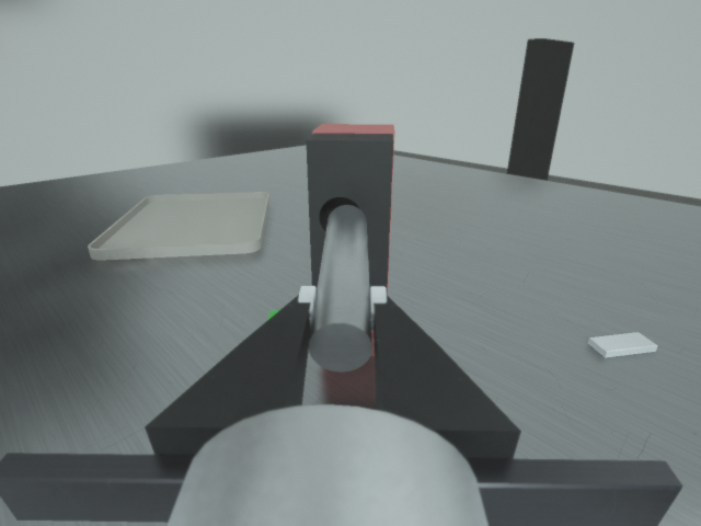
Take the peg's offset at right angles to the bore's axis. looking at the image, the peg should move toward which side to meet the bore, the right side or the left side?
the left side
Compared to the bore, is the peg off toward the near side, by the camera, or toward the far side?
Toward the near side, 3.7 mm.
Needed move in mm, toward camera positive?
-3.7 mm
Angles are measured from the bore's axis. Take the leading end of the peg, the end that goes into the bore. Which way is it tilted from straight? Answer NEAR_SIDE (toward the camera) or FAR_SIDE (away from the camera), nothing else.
NEAR_SIDE
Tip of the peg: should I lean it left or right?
Right.
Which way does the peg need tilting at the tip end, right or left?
Right
